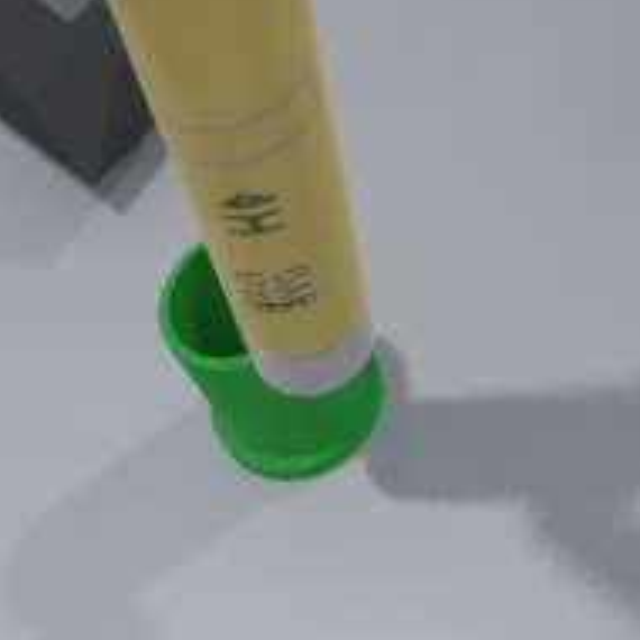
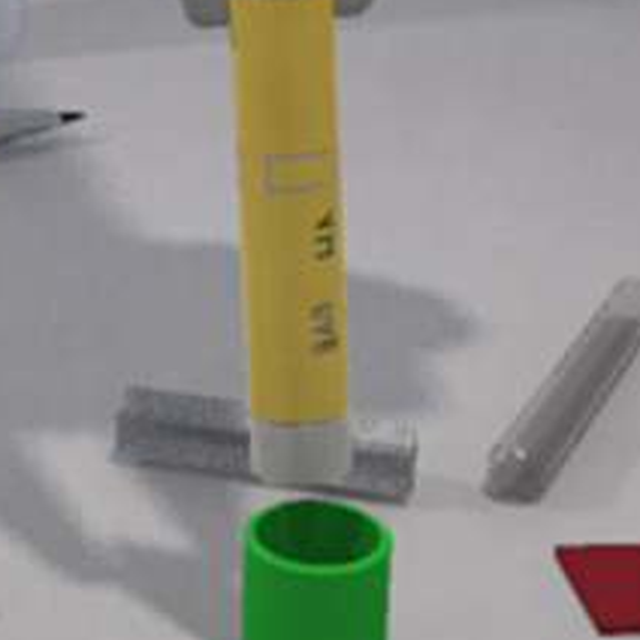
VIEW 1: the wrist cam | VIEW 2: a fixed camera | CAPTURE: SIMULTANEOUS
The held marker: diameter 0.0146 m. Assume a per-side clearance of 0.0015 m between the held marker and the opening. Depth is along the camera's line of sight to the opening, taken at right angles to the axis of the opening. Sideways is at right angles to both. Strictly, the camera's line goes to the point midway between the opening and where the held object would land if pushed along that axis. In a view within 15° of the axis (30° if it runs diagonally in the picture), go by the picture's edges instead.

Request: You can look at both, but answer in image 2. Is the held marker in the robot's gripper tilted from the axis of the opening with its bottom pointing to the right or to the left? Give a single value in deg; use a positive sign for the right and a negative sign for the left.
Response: 4

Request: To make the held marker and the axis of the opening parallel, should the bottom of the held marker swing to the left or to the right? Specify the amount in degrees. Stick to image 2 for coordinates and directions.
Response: left, 4°

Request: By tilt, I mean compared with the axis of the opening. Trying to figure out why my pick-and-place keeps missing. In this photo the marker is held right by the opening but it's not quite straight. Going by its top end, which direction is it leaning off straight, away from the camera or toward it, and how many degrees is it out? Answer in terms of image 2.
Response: Away from the camera, 6°

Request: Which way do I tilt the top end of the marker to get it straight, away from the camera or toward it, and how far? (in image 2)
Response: Toward the camera, 6 degrees

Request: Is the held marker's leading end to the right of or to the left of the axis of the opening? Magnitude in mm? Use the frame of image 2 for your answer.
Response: left, 2.4 mm

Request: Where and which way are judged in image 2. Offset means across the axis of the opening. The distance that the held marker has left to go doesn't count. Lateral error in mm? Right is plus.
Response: -2.4 mm

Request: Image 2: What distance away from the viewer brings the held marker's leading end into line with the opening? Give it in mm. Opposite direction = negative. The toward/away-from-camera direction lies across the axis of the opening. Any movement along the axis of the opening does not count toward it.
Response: -14.1
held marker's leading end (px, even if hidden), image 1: (312, 342)
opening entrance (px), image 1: (234, 294)
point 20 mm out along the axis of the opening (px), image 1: (177, 198)
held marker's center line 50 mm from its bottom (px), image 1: (224, 42)
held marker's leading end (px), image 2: (302, 472)
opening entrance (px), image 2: (317, 533)
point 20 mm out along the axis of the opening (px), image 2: (321, 402)
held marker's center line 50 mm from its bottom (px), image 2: (286, 139)
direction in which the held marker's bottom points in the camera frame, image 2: [0.07, 0.98, 0.20]
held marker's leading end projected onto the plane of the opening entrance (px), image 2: (301, 483)
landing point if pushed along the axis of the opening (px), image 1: (316, 349)
